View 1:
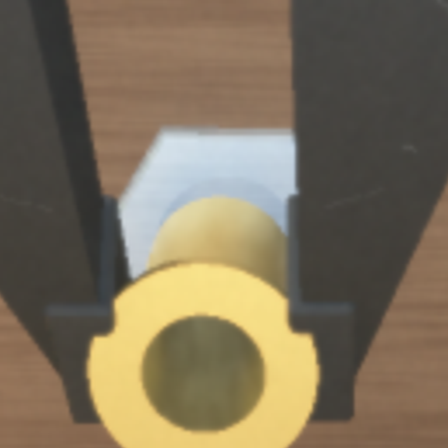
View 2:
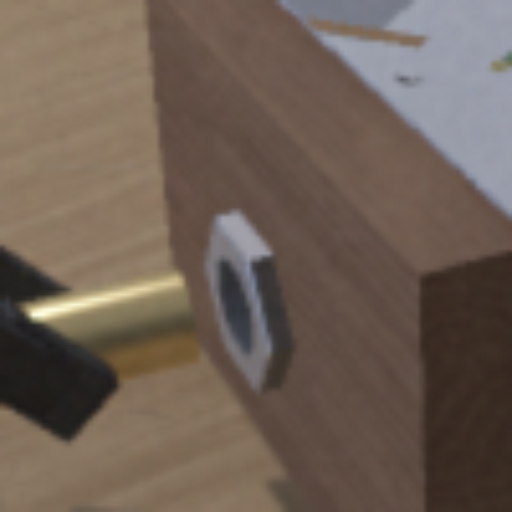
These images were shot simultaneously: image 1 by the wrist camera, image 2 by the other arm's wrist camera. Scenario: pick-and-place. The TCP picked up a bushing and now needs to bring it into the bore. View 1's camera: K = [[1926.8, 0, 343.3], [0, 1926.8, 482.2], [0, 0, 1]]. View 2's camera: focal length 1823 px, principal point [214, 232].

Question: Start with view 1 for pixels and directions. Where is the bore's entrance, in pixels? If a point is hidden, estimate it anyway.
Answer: [227, 248]

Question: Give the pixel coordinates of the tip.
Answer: [221, 266]

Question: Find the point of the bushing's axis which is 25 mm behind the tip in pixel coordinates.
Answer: [206, 357]

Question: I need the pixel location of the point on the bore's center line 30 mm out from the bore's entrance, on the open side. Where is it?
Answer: [246, 343]

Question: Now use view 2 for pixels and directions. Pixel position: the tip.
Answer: [186, 316]

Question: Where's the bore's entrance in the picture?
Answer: [235, 306]

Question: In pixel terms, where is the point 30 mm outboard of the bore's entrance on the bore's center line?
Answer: [17, 365]

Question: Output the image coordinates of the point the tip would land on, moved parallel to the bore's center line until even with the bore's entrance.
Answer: [232, 303]

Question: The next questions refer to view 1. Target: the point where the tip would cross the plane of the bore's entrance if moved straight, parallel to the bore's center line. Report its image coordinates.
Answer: [218, 248]

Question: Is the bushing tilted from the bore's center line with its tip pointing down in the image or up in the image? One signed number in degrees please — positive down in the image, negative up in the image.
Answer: -1

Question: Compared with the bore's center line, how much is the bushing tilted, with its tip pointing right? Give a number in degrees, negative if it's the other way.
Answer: 5

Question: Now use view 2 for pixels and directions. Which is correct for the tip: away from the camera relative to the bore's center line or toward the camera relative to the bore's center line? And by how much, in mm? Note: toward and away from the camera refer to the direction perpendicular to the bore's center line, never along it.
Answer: Away, 1 mm
